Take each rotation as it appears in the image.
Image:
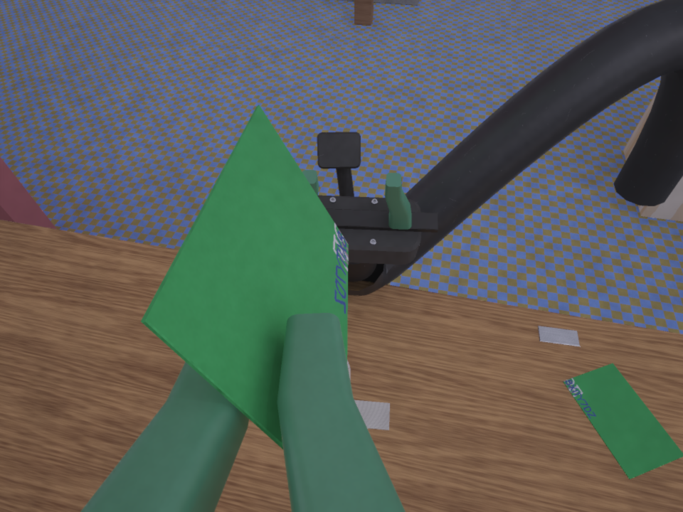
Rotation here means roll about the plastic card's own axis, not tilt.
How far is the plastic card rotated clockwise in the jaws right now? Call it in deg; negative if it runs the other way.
-25.6
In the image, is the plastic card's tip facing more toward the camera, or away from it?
Away
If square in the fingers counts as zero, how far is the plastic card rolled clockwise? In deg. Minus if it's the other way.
-25.6
